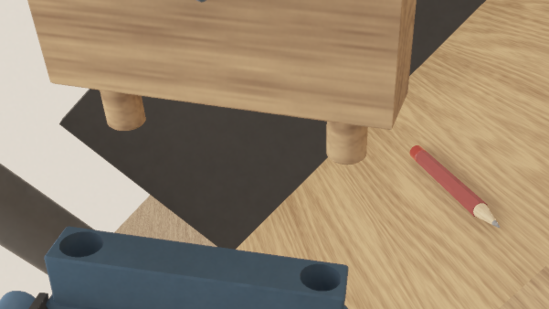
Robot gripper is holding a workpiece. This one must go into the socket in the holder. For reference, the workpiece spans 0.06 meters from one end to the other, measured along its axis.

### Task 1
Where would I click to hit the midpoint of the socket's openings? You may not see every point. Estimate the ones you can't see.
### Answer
(201, 260)

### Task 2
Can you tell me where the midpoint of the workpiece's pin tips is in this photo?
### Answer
(232, 139)

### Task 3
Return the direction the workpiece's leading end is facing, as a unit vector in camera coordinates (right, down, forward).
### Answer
[-0.01, 0.79, 0.61]

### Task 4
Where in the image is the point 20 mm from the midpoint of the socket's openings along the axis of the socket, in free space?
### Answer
(198, 171)

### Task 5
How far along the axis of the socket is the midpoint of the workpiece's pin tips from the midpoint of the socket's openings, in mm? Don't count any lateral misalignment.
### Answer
17.5 mm

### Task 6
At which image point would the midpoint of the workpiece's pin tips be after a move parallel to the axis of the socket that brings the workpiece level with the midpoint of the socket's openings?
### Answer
(231, 212)

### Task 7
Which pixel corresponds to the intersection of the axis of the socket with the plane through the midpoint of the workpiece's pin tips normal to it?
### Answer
(198, 183)

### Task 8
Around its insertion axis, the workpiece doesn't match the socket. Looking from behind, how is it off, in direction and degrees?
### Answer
Clockwise by 11°

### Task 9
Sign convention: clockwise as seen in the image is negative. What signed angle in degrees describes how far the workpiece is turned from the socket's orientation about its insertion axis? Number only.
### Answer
-11

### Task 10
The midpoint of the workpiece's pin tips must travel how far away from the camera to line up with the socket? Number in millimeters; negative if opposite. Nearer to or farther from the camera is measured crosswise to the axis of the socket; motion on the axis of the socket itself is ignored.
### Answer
-16.0

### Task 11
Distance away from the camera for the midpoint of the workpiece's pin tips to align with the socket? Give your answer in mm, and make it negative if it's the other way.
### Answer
-16.0

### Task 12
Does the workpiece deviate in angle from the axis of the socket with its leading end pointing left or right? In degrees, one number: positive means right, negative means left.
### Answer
5

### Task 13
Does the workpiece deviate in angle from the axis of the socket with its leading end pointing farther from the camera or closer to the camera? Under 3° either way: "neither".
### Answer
neither

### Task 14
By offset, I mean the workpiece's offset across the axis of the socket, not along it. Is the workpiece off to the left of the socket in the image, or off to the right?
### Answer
It's off to the right.

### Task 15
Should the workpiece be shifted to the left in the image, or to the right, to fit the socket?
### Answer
It should be shifted to the left.
